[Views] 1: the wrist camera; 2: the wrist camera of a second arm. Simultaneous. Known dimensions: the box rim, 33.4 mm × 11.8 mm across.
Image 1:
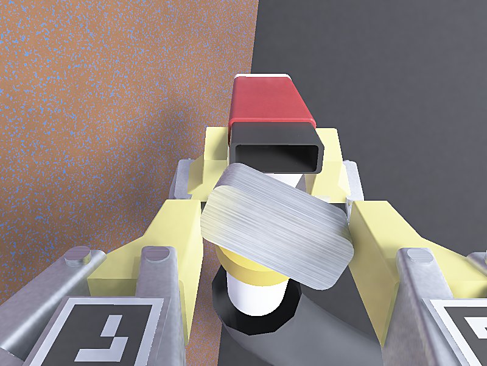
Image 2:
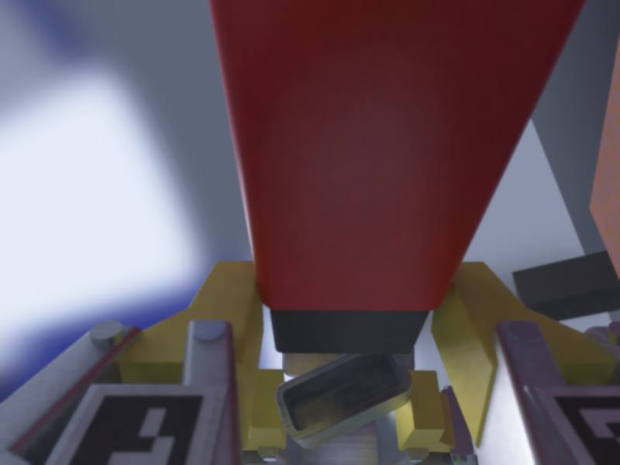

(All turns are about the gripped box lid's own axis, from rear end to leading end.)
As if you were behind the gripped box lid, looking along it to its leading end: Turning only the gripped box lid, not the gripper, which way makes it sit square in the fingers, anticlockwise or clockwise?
anticlockwise
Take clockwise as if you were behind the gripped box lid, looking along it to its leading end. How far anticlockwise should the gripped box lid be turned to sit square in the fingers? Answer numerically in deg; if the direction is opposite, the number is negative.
23
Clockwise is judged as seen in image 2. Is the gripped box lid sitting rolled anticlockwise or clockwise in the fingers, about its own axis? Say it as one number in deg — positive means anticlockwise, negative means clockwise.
23
